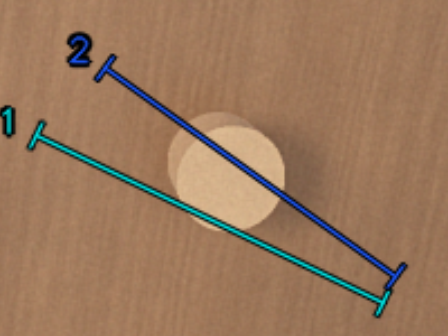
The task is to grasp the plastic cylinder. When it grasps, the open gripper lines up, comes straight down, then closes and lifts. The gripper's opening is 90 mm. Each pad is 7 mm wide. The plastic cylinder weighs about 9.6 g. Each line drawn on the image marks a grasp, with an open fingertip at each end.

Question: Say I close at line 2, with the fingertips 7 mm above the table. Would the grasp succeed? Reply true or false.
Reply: true
